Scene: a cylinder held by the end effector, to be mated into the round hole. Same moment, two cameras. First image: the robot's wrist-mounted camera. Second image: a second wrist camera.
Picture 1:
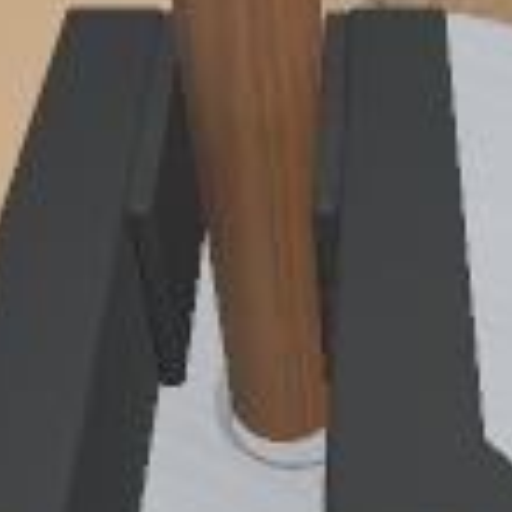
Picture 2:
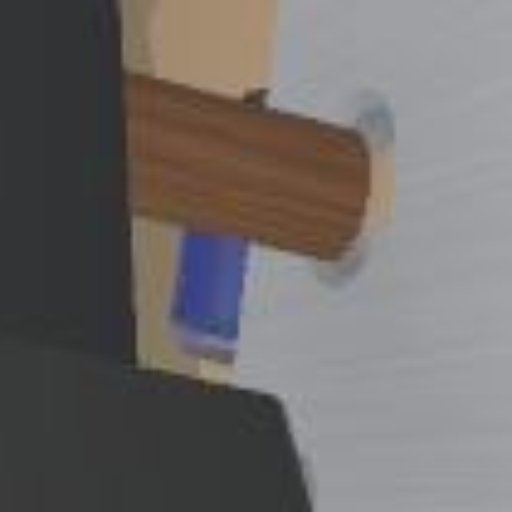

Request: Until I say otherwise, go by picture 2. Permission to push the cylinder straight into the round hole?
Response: Yes. It's lined up and straight, so slide it straight in.
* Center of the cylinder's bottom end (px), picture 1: (287, 391)
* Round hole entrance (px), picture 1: (299, 391)
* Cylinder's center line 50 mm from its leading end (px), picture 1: (249, 28)
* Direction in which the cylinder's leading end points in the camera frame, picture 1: [0.00, 0.76, 0.65]
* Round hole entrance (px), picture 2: (347, 186)
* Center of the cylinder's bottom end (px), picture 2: (339, 194)
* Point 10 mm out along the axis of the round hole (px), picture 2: (238, 158)
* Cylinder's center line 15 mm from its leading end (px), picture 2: (175, 153)
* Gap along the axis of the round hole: 0.2 mm
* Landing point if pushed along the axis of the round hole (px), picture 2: (341, 195)
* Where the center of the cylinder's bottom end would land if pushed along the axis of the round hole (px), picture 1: (287, 392)
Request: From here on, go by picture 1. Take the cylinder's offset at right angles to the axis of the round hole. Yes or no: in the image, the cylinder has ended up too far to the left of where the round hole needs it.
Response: Yes
